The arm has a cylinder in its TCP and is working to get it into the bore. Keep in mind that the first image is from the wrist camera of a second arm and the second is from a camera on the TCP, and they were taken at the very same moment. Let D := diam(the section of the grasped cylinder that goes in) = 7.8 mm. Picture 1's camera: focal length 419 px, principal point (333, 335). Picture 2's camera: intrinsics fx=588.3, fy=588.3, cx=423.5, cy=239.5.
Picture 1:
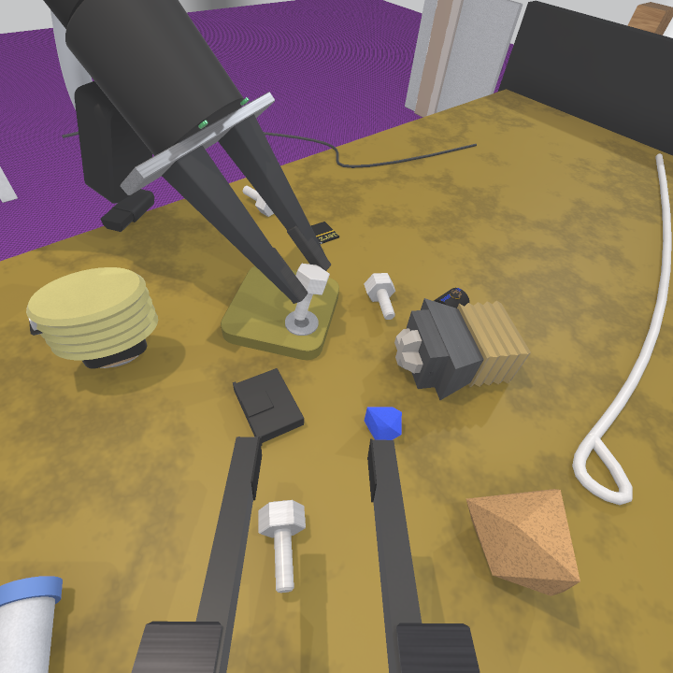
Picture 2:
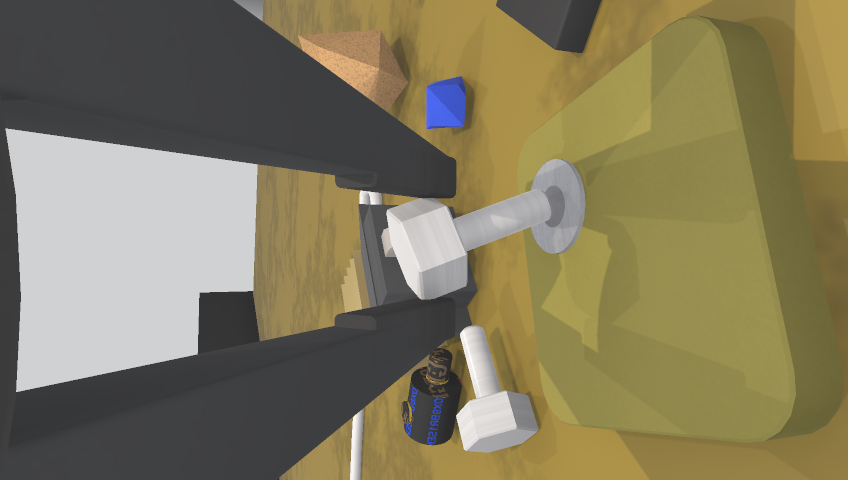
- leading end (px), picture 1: (298, 317)
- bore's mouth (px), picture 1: (301, 321)
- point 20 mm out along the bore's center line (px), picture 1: (302, 300)
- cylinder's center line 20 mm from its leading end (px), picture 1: (307, 292)
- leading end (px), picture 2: (545, 203)
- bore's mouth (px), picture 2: (552, 206)
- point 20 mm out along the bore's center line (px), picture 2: (475, 204)
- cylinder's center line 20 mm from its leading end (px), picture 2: (467, 232)
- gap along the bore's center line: 3.3 mm
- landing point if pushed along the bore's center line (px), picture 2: (557, 203)
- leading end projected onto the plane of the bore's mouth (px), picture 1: (298, 321)

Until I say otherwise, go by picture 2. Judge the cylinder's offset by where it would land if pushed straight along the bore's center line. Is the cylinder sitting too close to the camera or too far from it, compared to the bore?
Too close

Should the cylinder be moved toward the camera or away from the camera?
away from the camera

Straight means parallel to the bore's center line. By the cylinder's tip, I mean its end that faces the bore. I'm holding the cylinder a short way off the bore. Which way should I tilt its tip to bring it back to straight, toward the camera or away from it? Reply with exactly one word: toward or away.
away

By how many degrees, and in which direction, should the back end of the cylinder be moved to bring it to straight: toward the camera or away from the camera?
5°, toward the camera

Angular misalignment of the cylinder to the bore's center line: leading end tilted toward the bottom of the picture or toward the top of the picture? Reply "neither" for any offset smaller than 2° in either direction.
up
